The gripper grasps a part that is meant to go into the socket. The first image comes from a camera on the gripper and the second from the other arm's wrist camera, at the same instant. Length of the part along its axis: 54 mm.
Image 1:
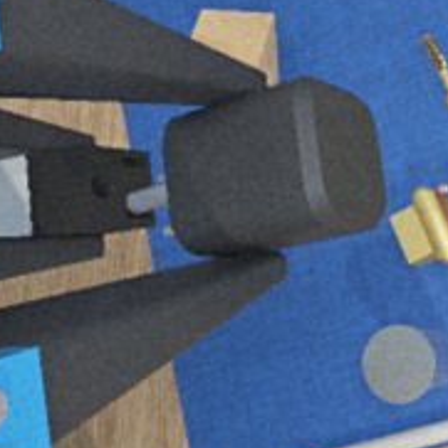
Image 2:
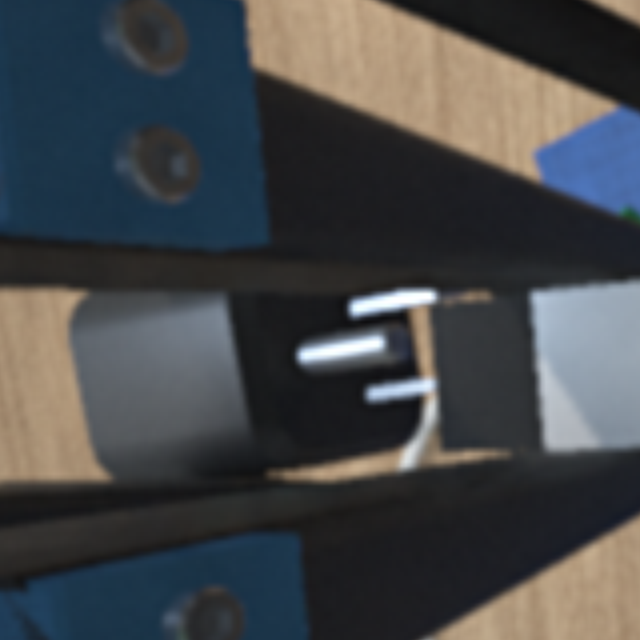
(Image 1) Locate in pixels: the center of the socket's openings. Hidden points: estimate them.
(120, 187)
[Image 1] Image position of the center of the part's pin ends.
(153, 204)
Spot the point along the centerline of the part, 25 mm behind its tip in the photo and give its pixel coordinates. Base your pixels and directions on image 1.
(239, 182)
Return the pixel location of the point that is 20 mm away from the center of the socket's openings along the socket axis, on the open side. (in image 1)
(187, 175)
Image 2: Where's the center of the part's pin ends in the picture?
(432, 338)
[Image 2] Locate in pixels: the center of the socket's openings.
(497, 374)
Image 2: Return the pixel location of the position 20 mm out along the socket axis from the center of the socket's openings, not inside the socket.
(391, 382)
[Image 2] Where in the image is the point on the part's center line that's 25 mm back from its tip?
(303, 360)
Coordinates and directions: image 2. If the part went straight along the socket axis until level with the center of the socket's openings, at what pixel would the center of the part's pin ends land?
(488, 333)
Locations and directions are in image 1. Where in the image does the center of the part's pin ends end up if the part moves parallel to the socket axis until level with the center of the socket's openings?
(119, 210)
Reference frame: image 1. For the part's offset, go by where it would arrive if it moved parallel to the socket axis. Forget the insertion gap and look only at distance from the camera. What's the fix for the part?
Move it away from the camera.
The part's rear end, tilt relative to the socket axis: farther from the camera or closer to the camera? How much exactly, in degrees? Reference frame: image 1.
1 degree closer
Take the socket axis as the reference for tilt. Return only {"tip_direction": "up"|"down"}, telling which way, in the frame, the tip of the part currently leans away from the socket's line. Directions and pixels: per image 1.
{"tip_direction": "down"}
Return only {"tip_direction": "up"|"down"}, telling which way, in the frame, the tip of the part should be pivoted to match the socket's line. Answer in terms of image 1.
{"tip_direction": "up"}
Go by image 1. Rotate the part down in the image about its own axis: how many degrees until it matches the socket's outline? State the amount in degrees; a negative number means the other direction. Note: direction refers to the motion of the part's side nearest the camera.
3
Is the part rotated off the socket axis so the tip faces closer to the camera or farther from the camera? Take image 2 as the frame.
farther
